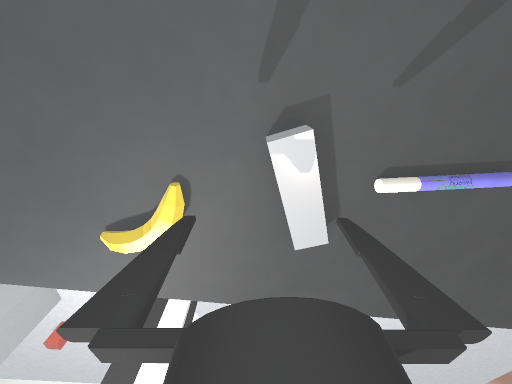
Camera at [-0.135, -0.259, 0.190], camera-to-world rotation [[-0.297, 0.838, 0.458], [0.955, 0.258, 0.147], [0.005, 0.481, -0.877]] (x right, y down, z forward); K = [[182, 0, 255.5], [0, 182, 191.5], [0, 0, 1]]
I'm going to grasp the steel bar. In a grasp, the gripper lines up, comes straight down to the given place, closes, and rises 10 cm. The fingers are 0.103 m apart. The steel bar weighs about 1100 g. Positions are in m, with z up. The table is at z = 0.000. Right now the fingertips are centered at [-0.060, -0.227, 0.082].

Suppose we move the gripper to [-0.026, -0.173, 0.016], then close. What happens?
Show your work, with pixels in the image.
Open fingertips: [253, 216] and [339, 218]
Their height above the table: 0.016 m
Way in: clear.
The fingers overlap it by 0.010 m from their tips.
Width at the pads: 0.043 m
Once gripped, the pads press on it about 10° from head-on.
Weight: about 1100 g
Center of mass: [299, 194], 0.030 m horizontally from the middle of where it's gripped
That's more twist than the pads can resist.
Answer: It swings in the fingers, since they grip too far from its center of mass.
